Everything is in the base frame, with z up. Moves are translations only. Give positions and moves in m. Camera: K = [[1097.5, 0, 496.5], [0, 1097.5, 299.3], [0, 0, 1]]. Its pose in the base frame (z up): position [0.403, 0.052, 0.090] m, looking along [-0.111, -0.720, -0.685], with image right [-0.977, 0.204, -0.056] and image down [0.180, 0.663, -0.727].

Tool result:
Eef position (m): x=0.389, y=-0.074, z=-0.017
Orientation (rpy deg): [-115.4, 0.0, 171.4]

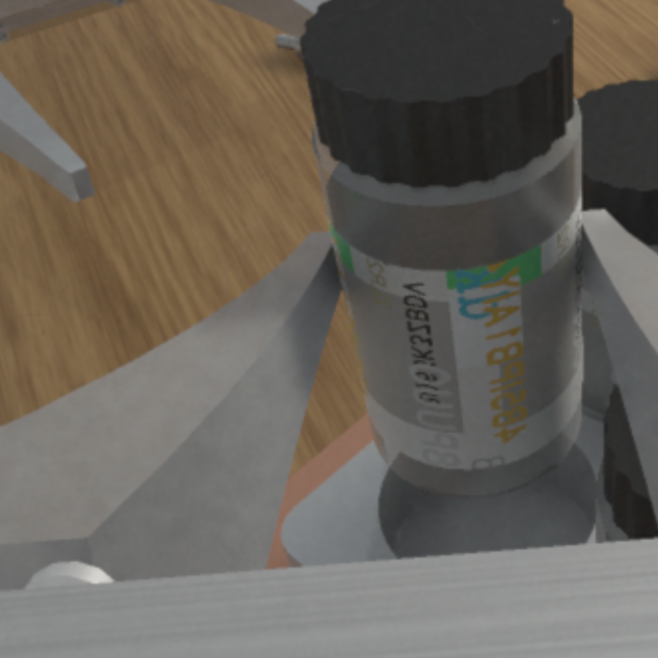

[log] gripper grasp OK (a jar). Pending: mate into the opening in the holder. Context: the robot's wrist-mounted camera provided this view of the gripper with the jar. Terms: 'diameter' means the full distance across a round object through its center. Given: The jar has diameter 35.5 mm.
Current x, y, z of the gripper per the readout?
x=0.389, y=-0.074, z=-0.017
